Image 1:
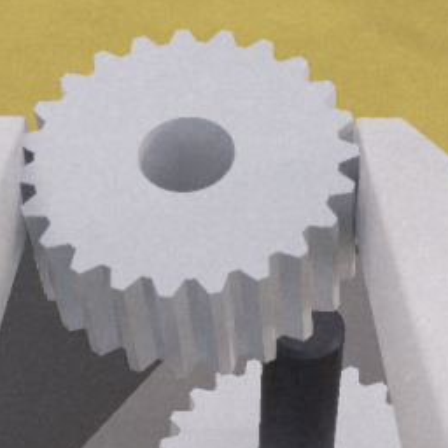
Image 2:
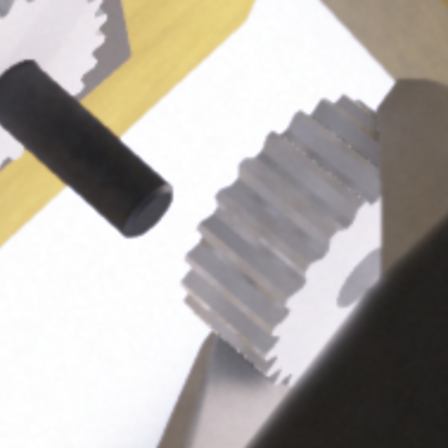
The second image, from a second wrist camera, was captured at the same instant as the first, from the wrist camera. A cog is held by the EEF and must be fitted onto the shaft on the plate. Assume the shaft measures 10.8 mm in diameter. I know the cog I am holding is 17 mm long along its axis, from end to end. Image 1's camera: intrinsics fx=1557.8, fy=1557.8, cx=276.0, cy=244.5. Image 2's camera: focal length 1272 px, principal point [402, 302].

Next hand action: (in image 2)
Tilt the cog's rear end 8° away from the camera, pivoting on its leading end. Move the cog 13.1 mm down in the image and 4.0 mm away from the camera. Then push it straight on.
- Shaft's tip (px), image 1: [304, 323]
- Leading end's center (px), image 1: [198, 240]
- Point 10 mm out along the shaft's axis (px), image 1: [307, 271]
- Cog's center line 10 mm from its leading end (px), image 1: [191, 190]
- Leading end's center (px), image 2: [278, 208]
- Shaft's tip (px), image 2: [152, 215]
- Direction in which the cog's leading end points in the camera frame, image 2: [-0.75, -0.60, 0.28]
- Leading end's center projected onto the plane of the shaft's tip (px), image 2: [204, 143]
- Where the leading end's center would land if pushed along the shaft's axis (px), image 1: [199, 320]
